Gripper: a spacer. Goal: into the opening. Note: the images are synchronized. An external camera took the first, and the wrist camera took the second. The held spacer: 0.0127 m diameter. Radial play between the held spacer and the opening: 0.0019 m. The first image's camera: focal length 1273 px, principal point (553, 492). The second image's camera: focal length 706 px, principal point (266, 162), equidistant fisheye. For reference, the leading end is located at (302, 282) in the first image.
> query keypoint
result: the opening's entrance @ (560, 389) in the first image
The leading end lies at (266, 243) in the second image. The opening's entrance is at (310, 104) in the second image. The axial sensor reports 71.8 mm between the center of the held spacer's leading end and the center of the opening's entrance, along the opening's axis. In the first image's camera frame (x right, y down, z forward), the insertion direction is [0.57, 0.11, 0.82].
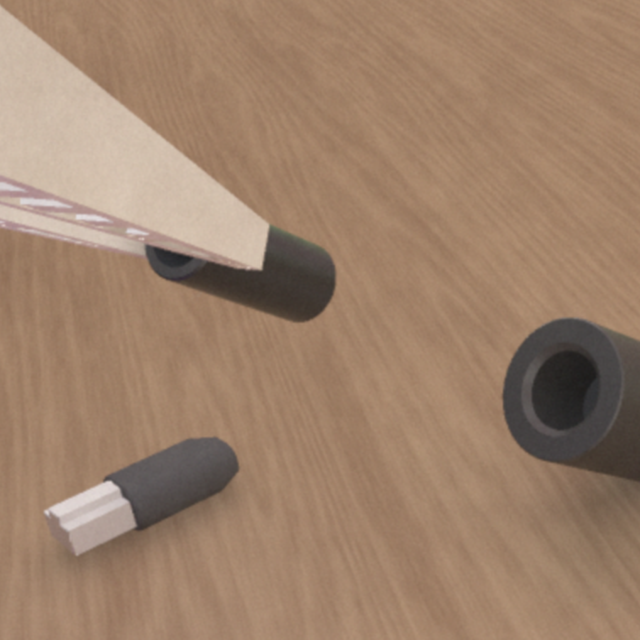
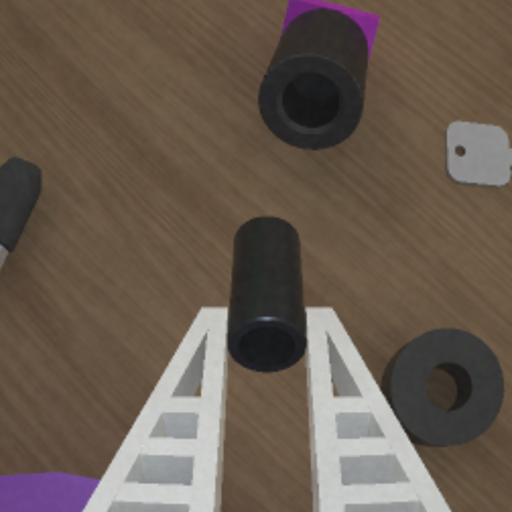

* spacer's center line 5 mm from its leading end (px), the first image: (282, 275)
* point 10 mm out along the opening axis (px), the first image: (531, 380)
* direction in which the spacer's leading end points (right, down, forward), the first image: [0.43, 0.08, 0.90]
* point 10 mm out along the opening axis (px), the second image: (306, 119)
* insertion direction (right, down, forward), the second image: [0.16, -0.49, 0.85]
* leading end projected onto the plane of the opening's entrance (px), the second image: (309, 90)
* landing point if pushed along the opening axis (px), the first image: (562, 368)
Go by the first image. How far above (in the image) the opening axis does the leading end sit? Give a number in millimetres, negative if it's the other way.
+4.2
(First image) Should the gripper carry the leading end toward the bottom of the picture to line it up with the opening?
yes
